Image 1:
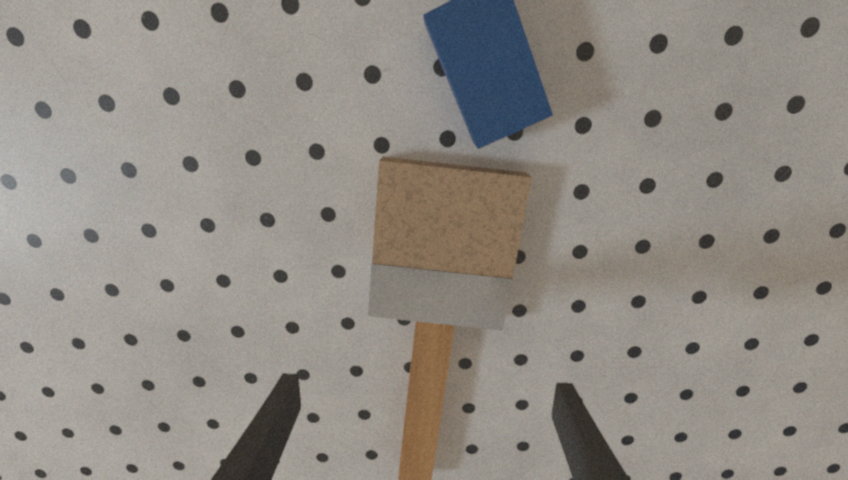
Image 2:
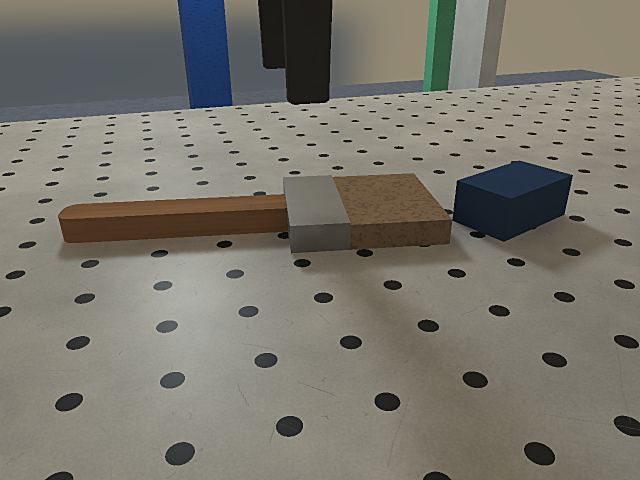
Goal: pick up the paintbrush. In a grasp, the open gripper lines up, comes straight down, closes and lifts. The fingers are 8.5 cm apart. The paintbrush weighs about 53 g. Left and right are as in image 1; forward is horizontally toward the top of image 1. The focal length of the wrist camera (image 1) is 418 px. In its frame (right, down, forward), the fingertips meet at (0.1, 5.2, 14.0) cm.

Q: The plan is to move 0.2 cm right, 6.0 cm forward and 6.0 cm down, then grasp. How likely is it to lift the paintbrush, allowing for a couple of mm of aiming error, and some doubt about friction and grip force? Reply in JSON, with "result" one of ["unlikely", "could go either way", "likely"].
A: {"result": "likely"}

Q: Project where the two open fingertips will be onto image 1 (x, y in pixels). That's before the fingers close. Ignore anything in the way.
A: (334, 178) and (534, 184)

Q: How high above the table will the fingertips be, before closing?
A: 0.6 cm

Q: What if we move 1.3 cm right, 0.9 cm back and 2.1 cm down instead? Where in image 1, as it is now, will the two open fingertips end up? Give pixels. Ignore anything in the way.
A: (350, 373) and (569, 380)

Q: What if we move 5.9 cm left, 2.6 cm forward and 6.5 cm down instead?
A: (210, 249) and (392, 254)
